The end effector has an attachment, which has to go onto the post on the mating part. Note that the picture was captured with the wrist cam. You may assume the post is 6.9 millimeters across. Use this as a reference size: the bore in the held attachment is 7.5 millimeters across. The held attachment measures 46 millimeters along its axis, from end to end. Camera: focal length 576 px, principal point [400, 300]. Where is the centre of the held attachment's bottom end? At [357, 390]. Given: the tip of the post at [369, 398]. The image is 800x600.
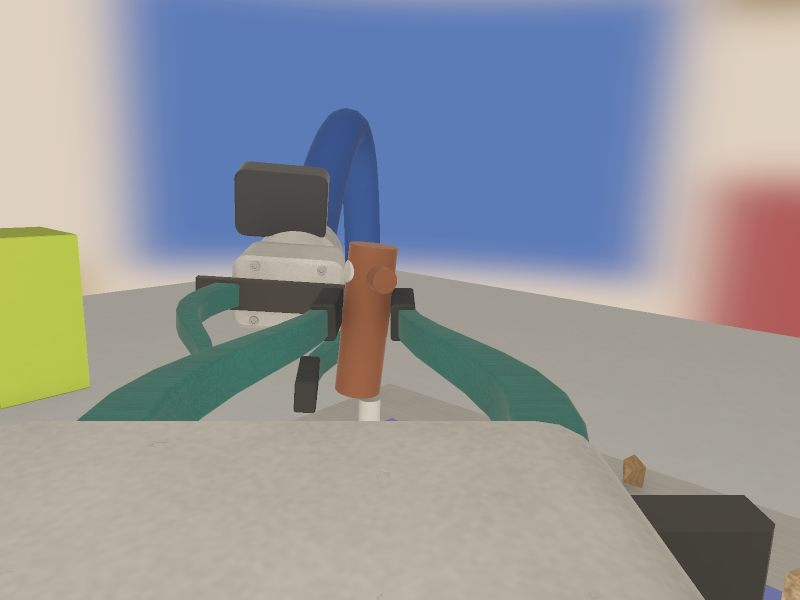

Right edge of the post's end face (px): [380, 398]
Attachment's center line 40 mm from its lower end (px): [371, 265]
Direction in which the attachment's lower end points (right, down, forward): [-0.12, 0.97, 0.20]
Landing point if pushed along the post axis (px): [357, 399]
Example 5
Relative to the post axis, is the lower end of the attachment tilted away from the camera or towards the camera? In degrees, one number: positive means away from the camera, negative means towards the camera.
0
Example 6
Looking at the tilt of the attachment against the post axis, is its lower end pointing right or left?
Left
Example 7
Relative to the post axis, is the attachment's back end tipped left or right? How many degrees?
Right, 5 deg
